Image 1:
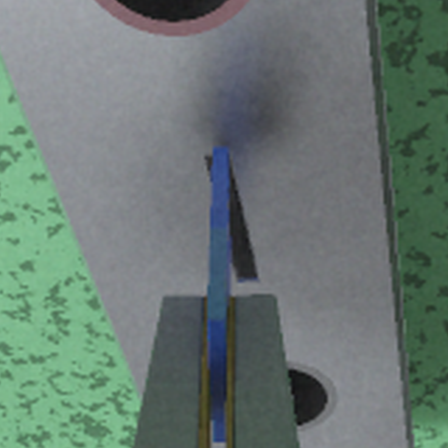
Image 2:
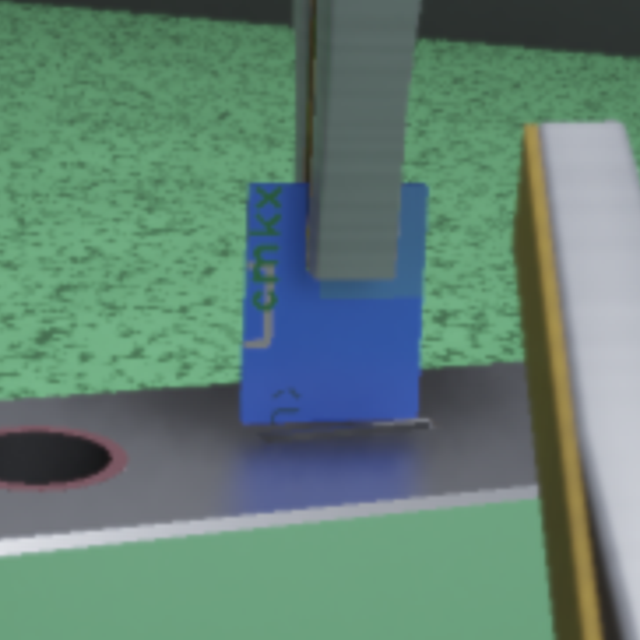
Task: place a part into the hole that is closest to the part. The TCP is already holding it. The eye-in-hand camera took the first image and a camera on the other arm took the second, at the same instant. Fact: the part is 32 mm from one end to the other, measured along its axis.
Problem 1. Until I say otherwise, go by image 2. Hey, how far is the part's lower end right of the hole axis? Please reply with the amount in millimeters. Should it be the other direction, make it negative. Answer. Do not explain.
-3
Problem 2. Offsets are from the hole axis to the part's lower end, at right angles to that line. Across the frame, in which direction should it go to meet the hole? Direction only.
right
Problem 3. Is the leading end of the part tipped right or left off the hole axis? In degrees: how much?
right, 1 degree
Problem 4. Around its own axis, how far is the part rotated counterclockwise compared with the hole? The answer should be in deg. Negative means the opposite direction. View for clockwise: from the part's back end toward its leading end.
-10
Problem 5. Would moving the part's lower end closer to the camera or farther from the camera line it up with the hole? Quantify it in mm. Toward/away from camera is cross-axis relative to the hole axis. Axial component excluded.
farther, 2 mm
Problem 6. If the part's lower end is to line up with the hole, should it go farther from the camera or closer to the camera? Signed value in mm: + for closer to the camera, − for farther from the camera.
-2
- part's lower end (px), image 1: (222,213)
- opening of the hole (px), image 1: (234,221)
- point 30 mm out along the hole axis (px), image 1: (221,379)
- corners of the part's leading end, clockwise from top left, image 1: (212,146), (228,146), (231,271), (217,271)
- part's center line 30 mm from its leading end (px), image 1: (219,373)
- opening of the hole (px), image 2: (350,429)
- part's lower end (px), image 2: (328,419)
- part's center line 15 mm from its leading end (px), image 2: (333,309)
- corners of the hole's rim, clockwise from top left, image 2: (260,433), (429,419), (438,426), (268,441)
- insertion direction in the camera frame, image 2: [-0.06, 0.98, 0.17]
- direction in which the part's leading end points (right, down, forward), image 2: [-0.04, 0.99, 0.13]
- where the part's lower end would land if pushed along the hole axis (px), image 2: (327,434)
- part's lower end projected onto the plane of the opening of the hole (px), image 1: (223,203)
